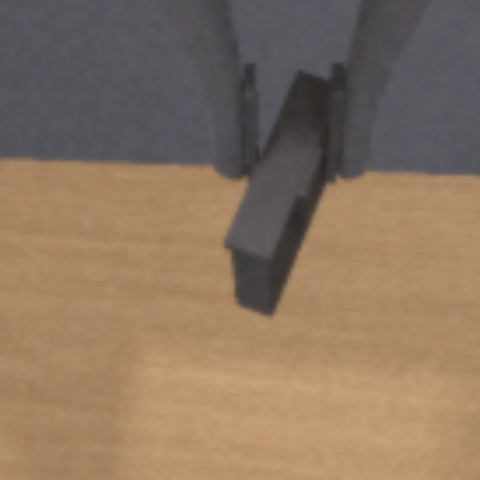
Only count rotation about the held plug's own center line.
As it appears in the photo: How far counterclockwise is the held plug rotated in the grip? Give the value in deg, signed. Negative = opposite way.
-21
